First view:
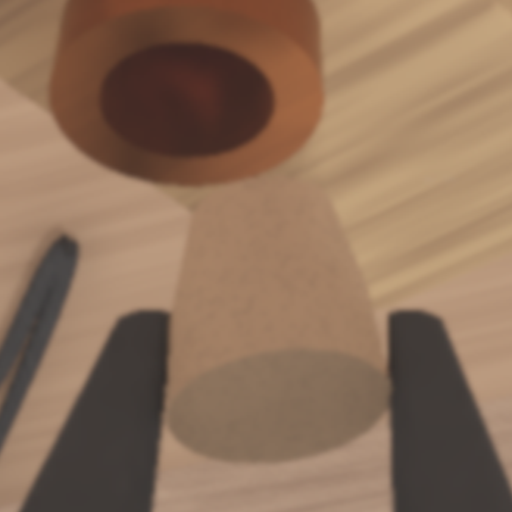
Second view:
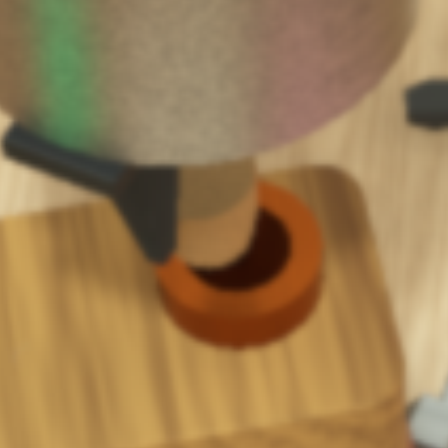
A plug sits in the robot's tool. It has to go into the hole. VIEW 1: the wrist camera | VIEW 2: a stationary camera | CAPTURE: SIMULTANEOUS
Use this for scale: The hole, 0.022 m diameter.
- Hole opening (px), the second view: (237, 247)
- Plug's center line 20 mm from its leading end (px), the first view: (278, 387)
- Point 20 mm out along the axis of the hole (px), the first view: (177, 240)
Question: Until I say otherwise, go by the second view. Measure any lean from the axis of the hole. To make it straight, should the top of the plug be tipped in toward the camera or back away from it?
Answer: It should be tipped 4 degrees back away from the camera.
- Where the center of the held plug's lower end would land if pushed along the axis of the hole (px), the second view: (215, 282)
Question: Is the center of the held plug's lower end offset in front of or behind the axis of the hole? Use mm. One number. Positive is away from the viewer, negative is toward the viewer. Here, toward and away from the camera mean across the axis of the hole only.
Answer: -8.0
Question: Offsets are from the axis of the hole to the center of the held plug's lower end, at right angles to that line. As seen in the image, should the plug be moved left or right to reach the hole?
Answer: Right
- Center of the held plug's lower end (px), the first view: (263, 221)
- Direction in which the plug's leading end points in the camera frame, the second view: [0.10, 0.58, 0.81]
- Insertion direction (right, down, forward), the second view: [0.06, 0.64, 0.77]
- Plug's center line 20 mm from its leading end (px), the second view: (198, 175)
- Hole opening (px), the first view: (187, 102)
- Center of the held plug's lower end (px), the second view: (209, 230)
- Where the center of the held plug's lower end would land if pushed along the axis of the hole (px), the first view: (264, 101)
